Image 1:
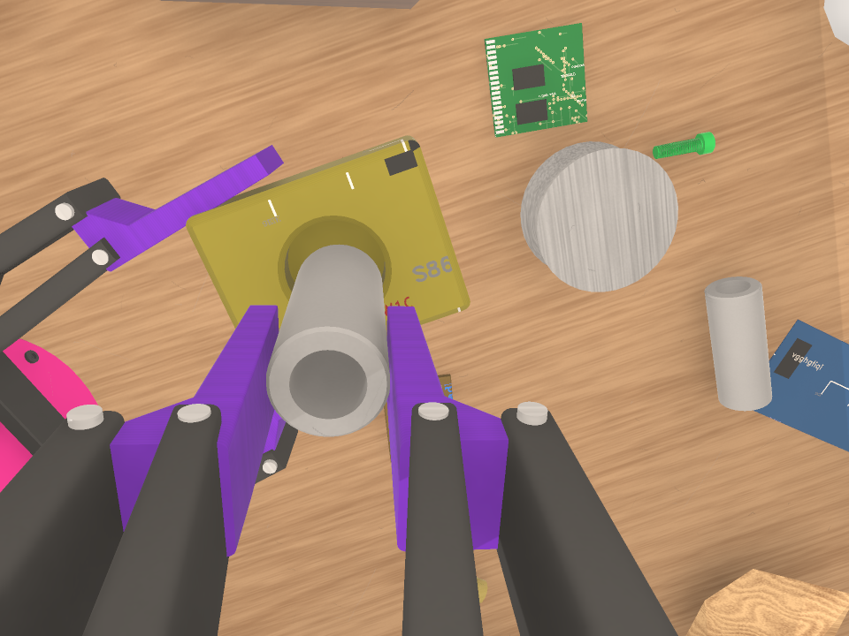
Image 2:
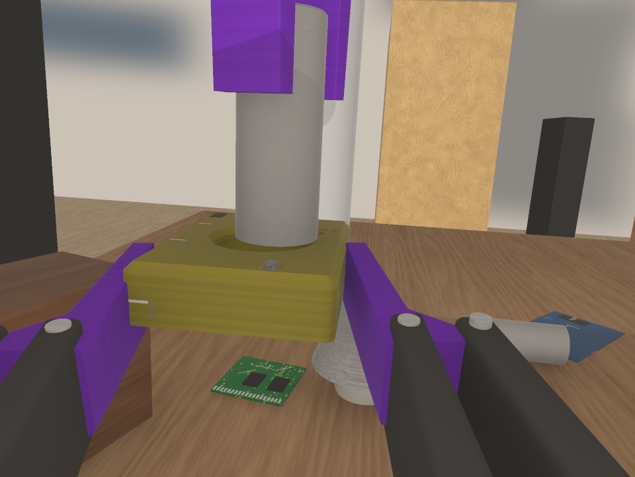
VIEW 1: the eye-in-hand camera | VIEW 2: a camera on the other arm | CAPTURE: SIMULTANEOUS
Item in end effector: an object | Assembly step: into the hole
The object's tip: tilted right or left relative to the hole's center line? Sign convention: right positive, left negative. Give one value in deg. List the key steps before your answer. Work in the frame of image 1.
Tip at (339, 286)
50 mm back along its center line: (331, 359)
If it were straight, that would be at (332, 357)
The difference has a component of 0.5 px left
At about 4.66 px/mm, that's 0.5 / 4.66 = 0.1 mm
Its back end leans asin(0.1 / 50) = 0° that way
Answer: 0
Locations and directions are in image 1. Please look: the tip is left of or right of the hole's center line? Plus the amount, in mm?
right, 1.8 mm
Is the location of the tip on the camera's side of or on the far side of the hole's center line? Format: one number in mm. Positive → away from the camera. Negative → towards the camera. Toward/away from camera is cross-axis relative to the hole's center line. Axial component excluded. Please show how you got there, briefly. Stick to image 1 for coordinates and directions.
Image 1: tip at (339, 286), hole at (335, 271)
Image 2: tip at (276, 235), hole at (262, 237)
Let g be the gap along the axis, d the offset away from image 1's camera, and s the offset to the right in image 1
s ≈ 1.8 mm
In image 1 it looks 3.9 mm out along the axis: 0.29 g + 0.96 d - 0.02 s = 3.9
In image 2 it looks 0.5 mm out along the axis: 0.97 g - 0.16 d + 0.18 s = 0.5
Solving: g = 0.8 mm, d = 3.9 mm
Answer: 3.9
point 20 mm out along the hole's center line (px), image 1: (332, 293)
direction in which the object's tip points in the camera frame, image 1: [-0.09, -0.36, 0.93]
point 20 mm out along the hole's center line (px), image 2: (263, 170)
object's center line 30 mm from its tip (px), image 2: (279, 133)
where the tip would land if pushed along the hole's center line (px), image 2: (276, 238)
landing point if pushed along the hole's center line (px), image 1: (339, 285)
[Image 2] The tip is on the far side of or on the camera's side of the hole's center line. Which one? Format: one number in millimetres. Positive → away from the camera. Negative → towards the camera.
-1.1
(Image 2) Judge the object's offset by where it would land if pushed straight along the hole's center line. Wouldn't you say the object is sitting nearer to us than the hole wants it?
Yes
